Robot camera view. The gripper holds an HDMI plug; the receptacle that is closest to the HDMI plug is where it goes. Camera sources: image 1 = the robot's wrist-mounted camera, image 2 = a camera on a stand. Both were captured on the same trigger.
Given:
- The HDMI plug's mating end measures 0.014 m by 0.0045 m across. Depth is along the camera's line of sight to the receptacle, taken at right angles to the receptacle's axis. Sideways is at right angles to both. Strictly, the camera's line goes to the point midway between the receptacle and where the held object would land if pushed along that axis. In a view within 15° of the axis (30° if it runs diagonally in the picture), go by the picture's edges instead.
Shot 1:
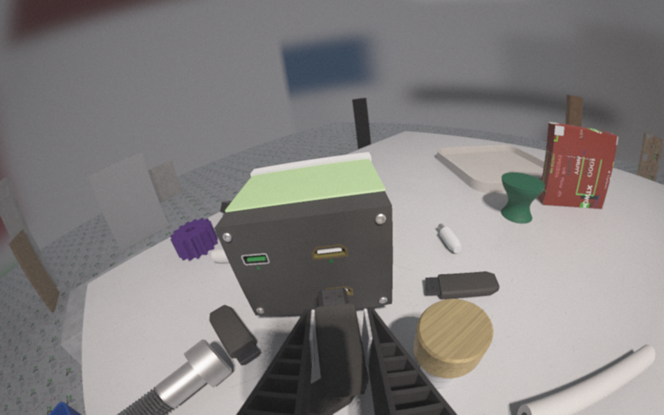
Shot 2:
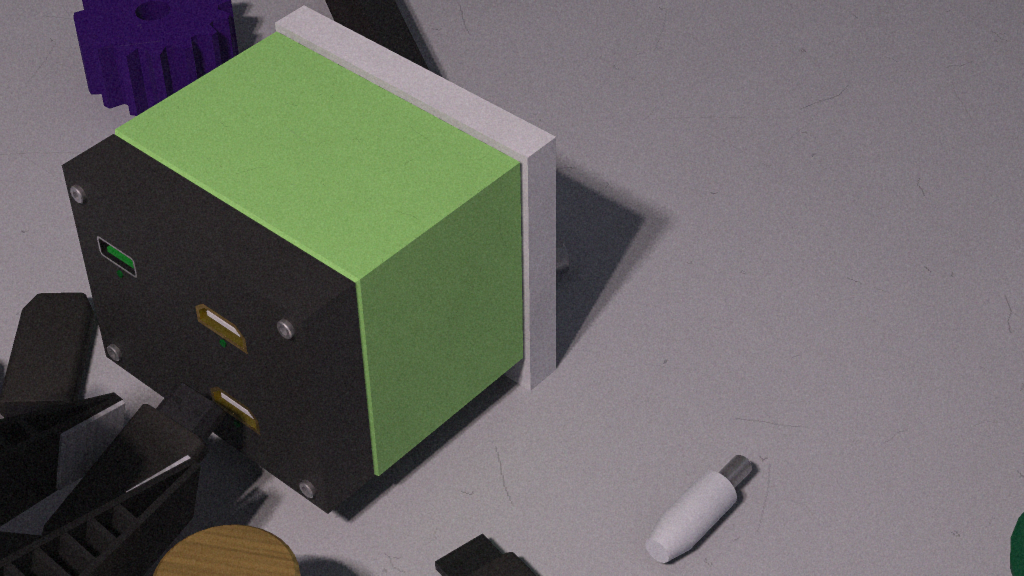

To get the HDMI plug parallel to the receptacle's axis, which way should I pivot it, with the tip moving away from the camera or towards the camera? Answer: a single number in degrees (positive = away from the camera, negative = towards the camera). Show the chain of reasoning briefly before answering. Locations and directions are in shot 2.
If it were straight, the HDMI plug would be seen about 67° from end-on
It's seen about 79° from end-on
Its tail end leans 79 - 67 = 12° away from the camera, so its tip points towards the camera
Final answer: 12
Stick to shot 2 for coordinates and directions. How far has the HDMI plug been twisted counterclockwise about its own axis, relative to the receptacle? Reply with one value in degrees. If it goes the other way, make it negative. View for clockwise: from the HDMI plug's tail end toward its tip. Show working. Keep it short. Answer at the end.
Across its tip, its midline runs from (178, 381) to (224, 410)
Matched to the receptacle, that would run from (180, 383) to (223, 408)
So it's rolled about 8° clockwise
Final answer: -8
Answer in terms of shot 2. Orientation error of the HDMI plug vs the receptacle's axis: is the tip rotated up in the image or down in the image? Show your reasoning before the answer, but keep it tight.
Tip at (201, 396)
20 mm back along its center line: (147, 463)
If it were straight, that would be at (135, 444)
The difference has a component of 22.3 px down in the image
At about 4.37 px/mm, that's 22.3 / 4.37 = 5.1 mm
Its tail end leans asin(5.1 / 20) = 15° that way, so its tip points up in the image
Final answer: up
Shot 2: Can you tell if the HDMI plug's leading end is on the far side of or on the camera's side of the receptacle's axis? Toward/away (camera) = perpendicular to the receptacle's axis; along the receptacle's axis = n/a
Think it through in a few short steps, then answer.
Shot 2: tip at (201, 396), receptacle at (234, 407)
Shot 1: tip at (332, 290), receptacle at (336, 292)
Let g be the gap along the axis, d the offset away from shot 2's camera, and s the offset downward in shot 2
s ≈ -6.9 mm
In shot 2 it looks 4.5 mm out along the axis: 0.91 g + 0.41 d = 4.5
In shot 1 it looks -2.4 mm across the axis (right is positive): -0.55 d + 0.84 s = -2.4
Solving: g = 7.7 mm, d = -6.2 mm
Final answer: camera's side
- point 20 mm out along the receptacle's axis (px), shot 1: (338, 321)
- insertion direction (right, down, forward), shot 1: [-0.01, -0.45, 0.89]
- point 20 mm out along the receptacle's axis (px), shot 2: (171, 455)
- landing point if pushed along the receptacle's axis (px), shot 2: (226, 378)
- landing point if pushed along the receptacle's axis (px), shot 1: (331, 280)
